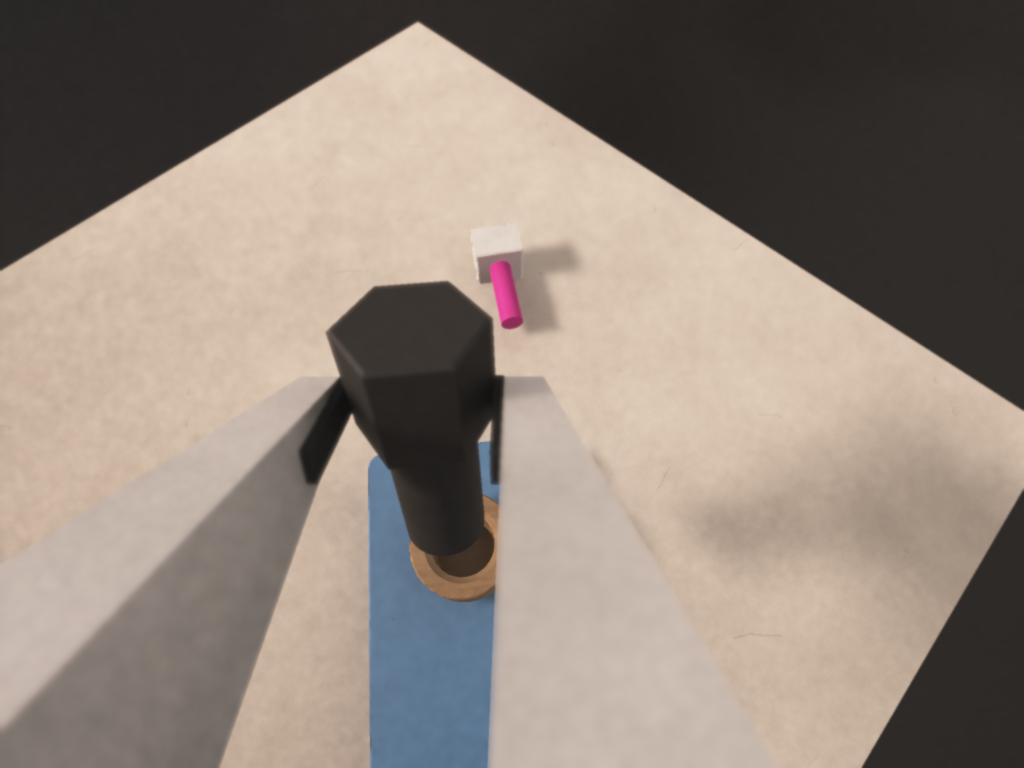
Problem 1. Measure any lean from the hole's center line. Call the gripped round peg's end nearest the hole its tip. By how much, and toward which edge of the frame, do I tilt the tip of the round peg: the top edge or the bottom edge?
20° toward the top edge
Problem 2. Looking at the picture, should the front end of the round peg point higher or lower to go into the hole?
higher
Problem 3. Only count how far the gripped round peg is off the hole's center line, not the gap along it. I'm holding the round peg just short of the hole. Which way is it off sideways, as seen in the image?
Left.
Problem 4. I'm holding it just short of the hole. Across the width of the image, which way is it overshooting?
To the left.
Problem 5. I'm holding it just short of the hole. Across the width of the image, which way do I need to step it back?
To the right.
